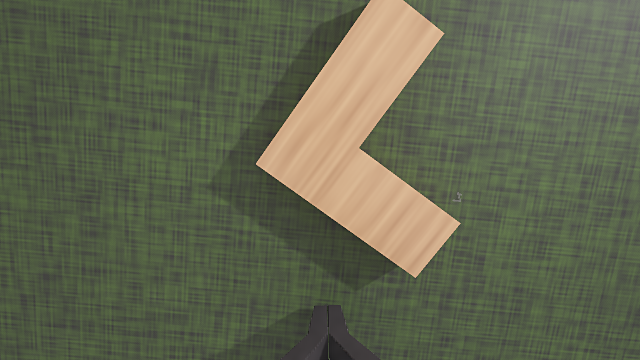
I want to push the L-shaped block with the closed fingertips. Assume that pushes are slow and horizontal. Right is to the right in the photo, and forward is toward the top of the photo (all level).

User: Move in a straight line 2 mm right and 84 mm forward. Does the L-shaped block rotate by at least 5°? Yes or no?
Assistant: Yes
